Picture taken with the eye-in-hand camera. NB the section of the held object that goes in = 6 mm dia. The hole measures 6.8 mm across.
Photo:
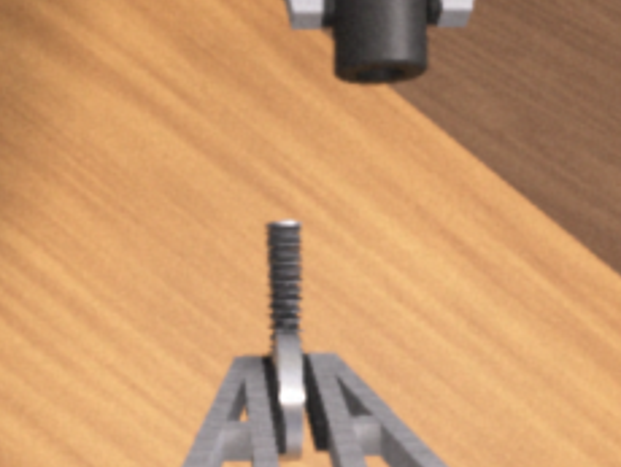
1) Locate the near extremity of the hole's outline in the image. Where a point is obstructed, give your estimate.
(381, 68)
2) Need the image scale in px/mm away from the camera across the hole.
1.8
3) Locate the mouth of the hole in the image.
(380, 74)
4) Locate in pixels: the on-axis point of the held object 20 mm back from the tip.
(286, 352)
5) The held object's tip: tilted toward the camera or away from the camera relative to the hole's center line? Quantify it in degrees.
0 degrees
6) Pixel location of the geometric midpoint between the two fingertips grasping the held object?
(284, 367)
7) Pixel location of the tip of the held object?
(283, 222)
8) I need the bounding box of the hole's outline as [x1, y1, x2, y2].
[356, 68, 404, 80]
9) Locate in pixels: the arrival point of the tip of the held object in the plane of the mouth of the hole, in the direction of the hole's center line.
(281, 97)
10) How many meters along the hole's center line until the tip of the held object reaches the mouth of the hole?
0.019 m
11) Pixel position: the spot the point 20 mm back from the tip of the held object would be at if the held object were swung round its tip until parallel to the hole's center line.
(286, 352)
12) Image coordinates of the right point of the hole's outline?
(404, 73)
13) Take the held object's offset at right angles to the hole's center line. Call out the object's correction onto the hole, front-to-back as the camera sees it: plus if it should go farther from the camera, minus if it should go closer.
-11 mm
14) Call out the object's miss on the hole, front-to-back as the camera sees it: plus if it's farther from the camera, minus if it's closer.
+11 mm
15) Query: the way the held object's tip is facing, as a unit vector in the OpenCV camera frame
[-0.02, -1.00, 0.02]
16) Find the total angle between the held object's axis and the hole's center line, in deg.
0
